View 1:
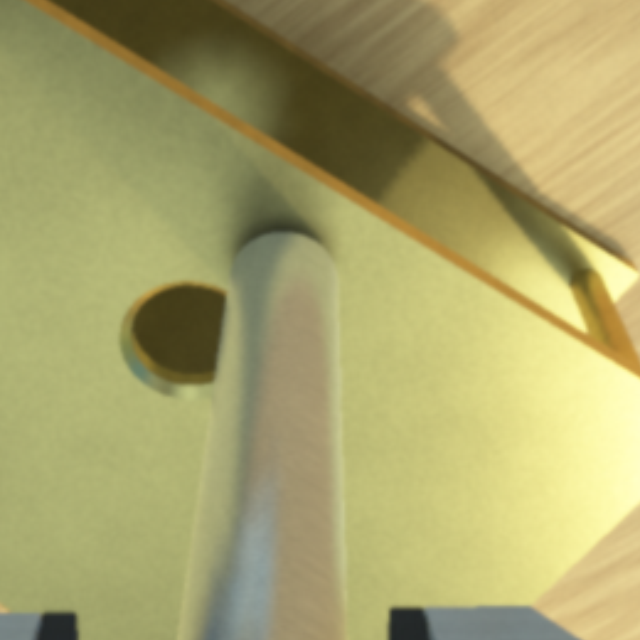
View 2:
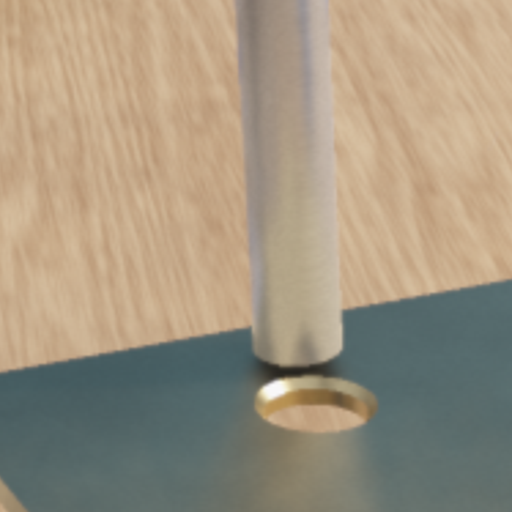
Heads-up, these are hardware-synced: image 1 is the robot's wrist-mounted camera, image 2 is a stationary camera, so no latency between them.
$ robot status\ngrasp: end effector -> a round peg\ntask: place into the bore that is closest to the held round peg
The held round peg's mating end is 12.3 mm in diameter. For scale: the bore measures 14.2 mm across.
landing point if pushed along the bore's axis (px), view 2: (297, 357)

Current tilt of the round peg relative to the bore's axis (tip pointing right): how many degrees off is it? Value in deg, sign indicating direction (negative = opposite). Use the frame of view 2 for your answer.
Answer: 3.8

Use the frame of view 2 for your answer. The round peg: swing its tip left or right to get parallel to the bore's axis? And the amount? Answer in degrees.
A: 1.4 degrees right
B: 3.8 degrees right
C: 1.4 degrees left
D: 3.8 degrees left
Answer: D
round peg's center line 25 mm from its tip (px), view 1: (276, 399)
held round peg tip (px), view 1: (283, 281)

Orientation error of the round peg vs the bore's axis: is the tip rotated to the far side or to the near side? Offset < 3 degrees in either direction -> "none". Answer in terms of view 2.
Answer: none
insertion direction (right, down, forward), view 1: [0.02, -0.46, 0.89]
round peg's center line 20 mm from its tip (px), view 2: (291, 212)
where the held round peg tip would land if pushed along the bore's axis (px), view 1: (283, 273)
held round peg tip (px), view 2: (297, 346)
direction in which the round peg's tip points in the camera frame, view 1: [0.06, -0.41, 0.91]
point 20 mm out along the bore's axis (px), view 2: (320, 266)
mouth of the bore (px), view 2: (316, 403)
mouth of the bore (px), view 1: (189, 341)

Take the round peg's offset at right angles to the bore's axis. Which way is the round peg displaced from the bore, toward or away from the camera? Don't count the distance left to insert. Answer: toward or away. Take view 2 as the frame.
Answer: away

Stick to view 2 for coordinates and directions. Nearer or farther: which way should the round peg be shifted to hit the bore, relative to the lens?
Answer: Nearer
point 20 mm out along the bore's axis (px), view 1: (178, 446)

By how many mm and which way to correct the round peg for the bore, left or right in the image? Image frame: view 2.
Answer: 2.7 mm right

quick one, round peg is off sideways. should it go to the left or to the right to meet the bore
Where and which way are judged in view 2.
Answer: to the right

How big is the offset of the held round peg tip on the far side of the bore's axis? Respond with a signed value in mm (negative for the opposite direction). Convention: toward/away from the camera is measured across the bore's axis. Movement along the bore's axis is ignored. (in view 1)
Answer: -9.9

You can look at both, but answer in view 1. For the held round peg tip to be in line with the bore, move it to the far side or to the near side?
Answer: far side
